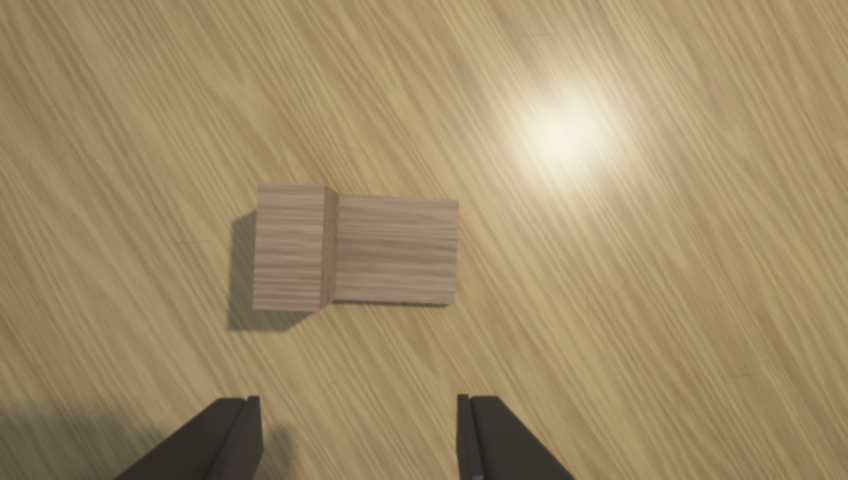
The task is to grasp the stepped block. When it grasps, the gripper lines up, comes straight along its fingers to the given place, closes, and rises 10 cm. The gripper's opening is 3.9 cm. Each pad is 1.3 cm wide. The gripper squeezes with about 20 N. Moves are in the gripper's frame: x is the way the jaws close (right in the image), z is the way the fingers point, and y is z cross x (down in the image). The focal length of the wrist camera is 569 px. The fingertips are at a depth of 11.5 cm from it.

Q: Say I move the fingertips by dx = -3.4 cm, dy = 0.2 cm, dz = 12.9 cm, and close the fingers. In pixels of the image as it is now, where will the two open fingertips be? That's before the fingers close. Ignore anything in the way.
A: [256, 252] and [349, 251]

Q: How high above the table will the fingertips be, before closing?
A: 3.8 cm

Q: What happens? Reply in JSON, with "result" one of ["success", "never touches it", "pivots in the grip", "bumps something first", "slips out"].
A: {"result": "success"}
